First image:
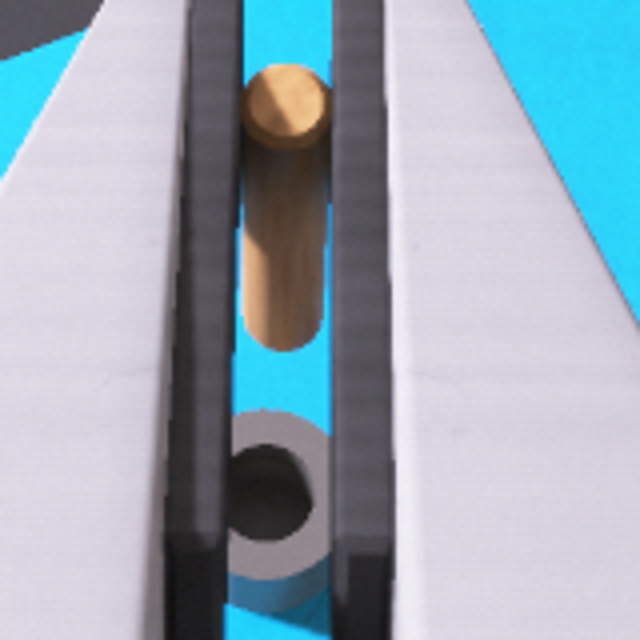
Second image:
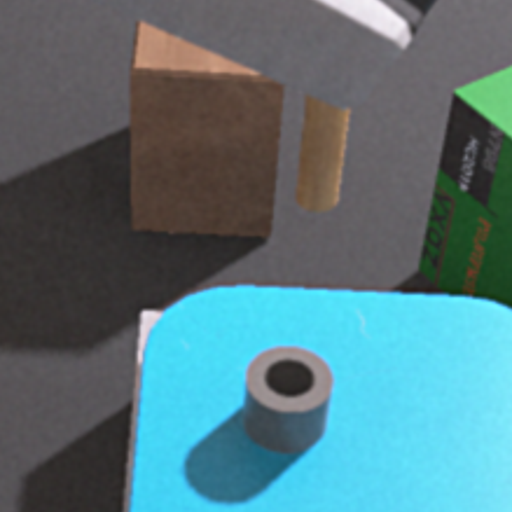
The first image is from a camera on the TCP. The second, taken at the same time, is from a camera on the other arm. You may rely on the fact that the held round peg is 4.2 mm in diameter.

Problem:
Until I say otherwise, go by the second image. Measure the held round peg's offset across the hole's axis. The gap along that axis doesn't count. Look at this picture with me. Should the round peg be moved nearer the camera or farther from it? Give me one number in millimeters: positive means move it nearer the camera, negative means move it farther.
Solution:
-1 mm
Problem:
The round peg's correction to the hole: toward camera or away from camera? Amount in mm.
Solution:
Away from camera, 1 mm.
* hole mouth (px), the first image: [265, 492]
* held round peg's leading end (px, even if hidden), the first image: [283, 316]
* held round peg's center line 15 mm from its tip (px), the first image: [284, 208]
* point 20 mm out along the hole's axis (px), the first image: [265, 383]
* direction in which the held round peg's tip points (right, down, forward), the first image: [-0.01, 0.52, 0.86]
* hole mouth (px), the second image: [289, 378]
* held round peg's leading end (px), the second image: [315, 201]
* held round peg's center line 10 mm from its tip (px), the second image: [325, 120]
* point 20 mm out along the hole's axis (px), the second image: [303, 251]
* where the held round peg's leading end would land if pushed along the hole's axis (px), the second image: [294, 386]
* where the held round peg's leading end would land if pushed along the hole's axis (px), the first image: [280, 477]
